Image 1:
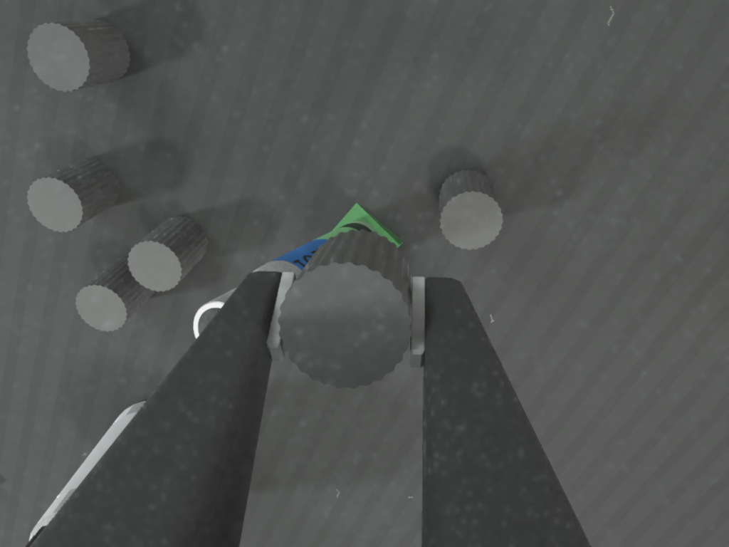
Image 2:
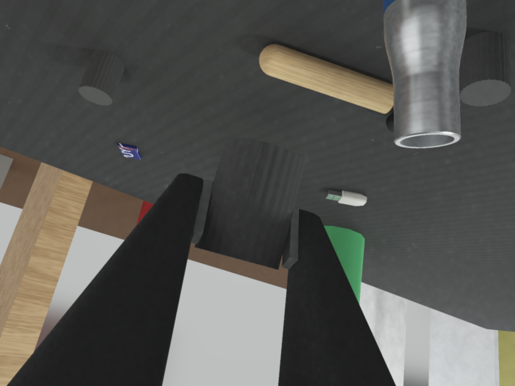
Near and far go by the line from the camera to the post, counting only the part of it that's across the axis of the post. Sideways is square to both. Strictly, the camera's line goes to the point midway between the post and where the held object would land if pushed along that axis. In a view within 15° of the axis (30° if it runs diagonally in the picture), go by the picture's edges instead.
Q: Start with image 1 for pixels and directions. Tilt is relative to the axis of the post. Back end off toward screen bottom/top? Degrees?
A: Toward screen bottom, 8°
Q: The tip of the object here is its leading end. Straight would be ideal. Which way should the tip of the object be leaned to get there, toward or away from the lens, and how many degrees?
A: Toward the lens, 11°
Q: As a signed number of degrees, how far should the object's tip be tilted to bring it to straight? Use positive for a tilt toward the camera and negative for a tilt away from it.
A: +11°
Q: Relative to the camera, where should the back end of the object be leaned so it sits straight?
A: Away from the camera
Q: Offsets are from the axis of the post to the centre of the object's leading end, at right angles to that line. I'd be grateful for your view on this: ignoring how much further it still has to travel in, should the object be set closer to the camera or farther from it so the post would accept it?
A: farther
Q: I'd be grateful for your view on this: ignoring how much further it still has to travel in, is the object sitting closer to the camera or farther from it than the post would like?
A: closer
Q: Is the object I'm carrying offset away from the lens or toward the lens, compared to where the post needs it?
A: It's offset toward the lens.
